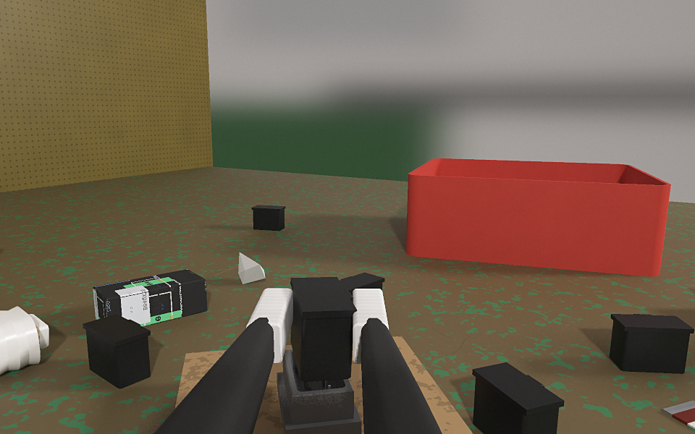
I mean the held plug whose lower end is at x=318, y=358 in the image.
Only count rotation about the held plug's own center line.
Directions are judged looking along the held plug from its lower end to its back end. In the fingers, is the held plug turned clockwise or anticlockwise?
Clockwise
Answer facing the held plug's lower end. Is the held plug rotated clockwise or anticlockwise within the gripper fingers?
Clockwise
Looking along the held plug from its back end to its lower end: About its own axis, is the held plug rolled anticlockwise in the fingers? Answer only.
Yes
